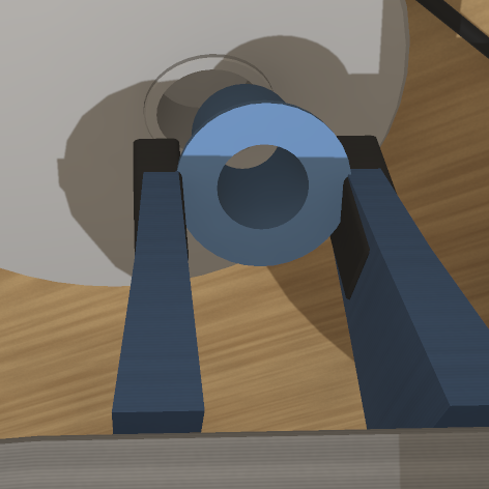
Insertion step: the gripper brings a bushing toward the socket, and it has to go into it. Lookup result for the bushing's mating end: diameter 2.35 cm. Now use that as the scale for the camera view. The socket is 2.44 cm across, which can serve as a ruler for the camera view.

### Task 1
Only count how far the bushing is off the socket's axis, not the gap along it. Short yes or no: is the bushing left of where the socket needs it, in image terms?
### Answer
No

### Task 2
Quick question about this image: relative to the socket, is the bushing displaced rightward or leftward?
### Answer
It's displaced rightward.

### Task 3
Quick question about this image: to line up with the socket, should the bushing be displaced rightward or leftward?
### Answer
It should be displaced leftward.

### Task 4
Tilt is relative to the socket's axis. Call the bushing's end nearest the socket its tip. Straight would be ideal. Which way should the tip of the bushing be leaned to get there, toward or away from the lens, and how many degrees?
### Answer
Toward the lens, 22.5°

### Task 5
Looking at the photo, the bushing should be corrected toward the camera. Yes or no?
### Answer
Yes

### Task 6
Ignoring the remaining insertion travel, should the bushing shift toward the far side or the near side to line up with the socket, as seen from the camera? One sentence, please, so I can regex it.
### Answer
It should shift toward the near side.
